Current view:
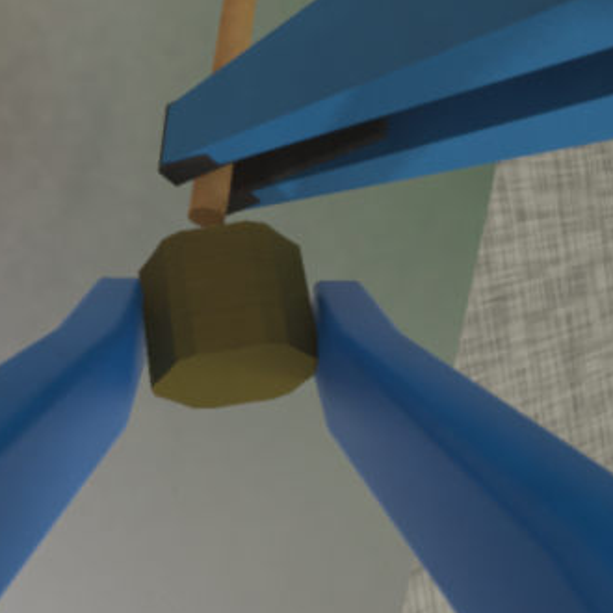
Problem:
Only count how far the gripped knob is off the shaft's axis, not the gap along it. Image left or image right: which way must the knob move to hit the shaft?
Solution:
Image left
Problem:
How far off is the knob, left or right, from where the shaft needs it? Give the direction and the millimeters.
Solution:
3 mm right
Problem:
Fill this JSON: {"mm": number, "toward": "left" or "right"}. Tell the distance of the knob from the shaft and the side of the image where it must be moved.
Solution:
{"mm": 3, "toward": "left"}
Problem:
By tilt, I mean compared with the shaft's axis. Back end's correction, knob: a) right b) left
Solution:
b
